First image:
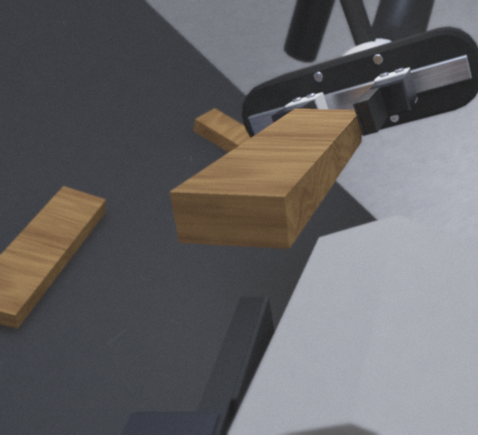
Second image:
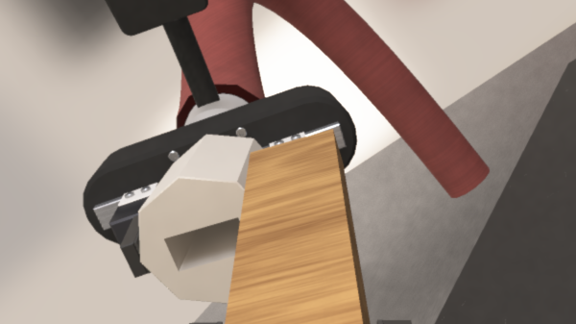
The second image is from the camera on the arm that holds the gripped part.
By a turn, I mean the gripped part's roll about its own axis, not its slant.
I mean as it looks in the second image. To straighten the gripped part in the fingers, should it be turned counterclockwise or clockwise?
clockwise
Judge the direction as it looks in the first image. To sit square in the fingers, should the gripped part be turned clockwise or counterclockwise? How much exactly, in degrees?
16° counterclockwise
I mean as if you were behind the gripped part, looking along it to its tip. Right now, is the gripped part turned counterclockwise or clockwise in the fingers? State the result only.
counterclockwise
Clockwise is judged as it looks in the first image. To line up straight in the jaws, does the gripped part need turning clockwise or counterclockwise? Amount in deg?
16° counterclockwise
